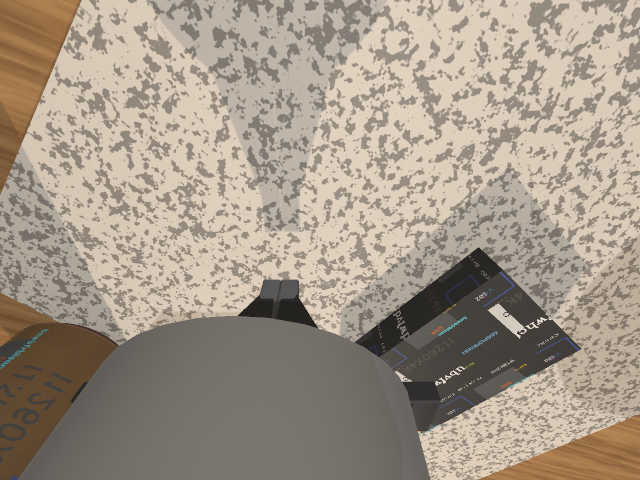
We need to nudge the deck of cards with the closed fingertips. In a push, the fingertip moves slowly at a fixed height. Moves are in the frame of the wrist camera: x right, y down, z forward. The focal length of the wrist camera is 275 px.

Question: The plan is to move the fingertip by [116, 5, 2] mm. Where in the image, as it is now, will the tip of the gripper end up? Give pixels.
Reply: [536, 295]

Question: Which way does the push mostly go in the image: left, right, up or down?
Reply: right

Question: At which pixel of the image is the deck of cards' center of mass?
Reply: [447, 352]

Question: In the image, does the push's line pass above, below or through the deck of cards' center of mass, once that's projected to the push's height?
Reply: Above it

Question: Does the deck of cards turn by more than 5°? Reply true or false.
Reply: true
